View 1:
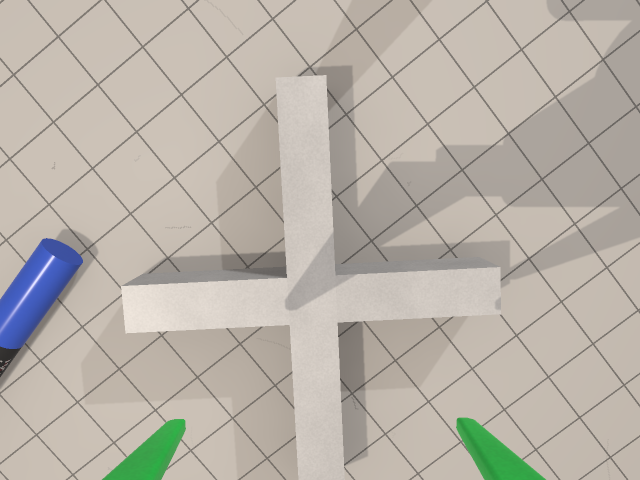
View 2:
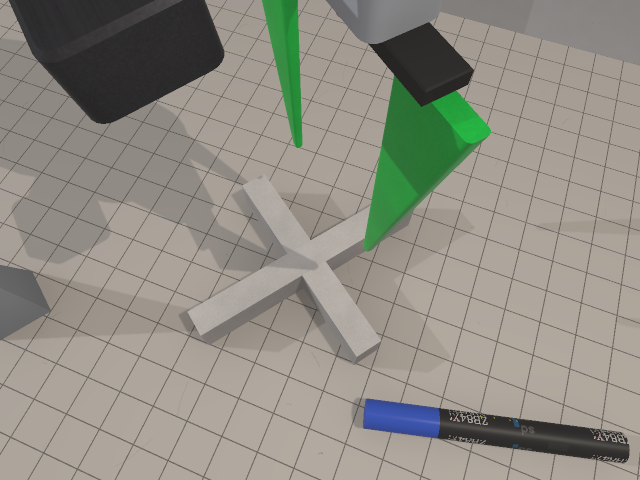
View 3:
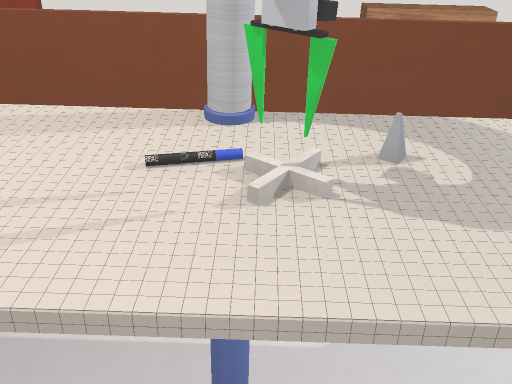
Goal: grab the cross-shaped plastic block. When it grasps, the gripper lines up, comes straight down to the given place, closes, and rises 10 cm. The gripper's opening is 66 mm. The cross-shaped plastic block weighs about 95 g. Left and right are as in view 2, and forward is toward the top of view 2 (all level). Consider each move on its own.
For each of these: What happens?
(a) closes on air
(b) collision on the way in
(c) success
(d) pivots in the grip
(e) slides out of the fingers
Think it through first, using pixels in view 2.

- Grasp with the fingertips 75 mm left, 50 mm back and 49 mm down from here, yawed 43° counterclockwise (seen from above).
Open fingertips: (140, 300) and (250, 333)
Their height above the table: 33 mm
Way in: clear.
Between the pads: nothing. They close 9 mm short of it.
Answer: a

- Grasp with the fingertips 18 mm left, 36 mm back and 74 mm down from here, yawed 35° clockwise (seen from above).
Open fingertips: (293, 359) and (305, 256)
Their height above the table: 7 mm
Way in: a finger hits the cross-shaped plastic block at (303, 242).
Answer: b

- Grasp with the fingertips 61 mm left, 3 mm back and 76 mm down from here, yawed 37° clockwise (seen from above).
Open fingertips: (223, 306) and (243, 213)
Their height above the table: 5 mm
Way in: a finger hits the cross-shaped plastic block at (219, 302).
Answer: b

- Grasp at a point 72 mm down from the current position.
Open fingertips: (303, 211) and (355, 293)
Their height above the table: 9 mm
Way in: clear.
The fingers overlap it by 14 mm from their tips.
Width at the pads: 16 mm
Once gripped, the pads press on it head-on.
Weight: about 95 g
Center of mass: (306, 264), 17 mm horizontally from the middle of where it's gripped
The pads can hold that.
Answer: c

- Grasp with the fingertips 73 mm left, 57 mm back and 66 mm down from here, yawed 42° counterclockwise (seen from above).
Open fingertips: (153, 319) and (257, 353)
Their height above the table: 16 mm
Way in: clear.
The fingers overlap it by 8 mm from their tips.
They meet a corner or a slope.
That's too steep for friction to hold.
Answer: e

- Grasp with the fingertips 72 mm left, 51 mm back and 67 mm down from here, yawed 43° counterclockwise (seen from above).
Open fingertips: (156, 311) and (260, 342)
Their height above the table: 14 mm
Way in: clear.
The fingers overlap it by 9 mm from their tips.
They meet a corner or a slope.
That's too steep for friction to hold.
Answer: e
